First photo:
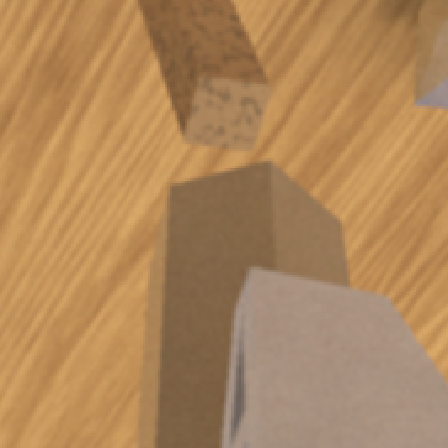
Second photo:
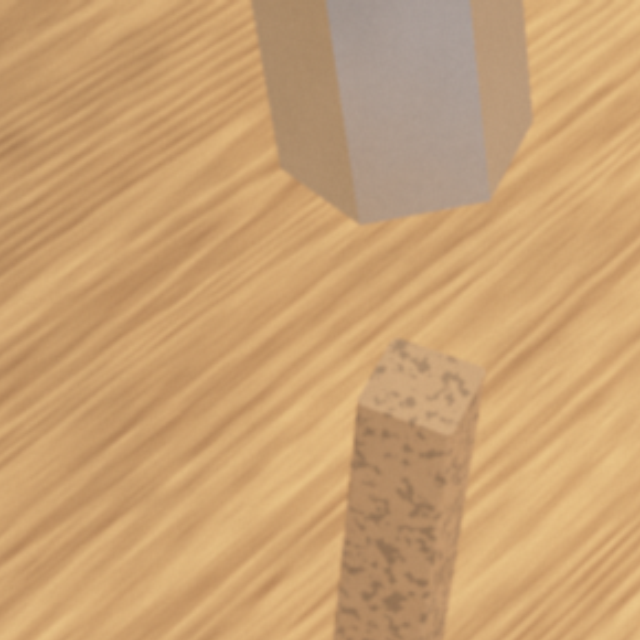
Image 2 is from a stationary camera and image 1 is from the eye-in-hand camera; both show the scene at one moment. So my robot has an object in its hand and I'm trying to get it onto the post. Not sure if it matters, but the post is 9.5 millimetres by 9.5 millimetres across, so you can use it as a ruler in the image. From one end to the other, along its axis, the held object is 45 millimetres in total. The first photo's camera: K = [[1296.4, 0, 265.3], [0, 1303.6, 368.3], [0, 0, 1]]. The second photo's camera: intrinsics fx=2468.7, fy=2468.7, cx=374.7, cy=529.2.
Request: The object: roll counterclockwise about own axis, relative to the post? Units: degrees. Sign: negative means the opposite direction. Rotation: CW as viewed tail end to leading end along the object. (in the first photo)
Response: 30.7
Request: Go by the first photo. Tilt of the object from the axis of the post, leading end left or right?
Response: Right
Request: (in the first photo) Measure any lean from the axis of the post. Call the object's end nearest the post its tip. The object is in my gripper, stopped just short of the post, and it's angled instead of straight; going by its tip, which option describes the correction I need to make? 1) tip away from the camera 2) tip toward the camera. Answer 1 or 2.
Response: 2
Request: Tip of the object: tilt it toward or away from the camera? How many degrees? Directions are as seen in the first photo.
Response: Toward, 6.1°
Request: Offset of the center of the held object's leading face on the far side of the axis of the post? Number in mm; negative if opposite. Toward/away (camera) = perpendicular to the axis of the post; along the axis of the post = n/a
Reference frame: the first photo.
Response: -1.8
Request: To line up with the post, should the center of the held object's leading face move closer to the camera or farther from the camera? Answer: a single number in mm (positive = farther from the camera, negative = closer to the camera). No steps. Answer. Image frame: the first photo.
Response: 1.8
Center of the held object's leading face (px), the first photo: (244,243)
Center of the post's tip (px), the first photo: (227,114)
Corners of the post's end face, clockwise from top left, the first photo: (200,75), (273,85), (253,151), (182,142)
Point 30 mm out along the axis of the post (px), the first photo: (282,256)
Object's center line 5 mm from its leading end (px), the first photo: (244,270)
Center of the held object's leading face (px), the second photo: (407,148)
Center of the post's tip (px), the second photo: (421,385)
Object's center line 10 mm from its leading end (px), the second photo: (394,49)
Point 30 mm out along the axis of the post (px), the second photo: (454,139)
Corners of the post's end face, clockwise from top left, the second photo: (393,336), (487,368), (451,436), (355,403)
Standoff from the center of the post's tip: 27.8 mm
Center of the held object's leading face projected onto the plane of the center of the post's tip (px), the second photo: (382,374)
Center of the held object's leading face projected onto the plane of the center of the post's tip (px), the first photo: (197,112)
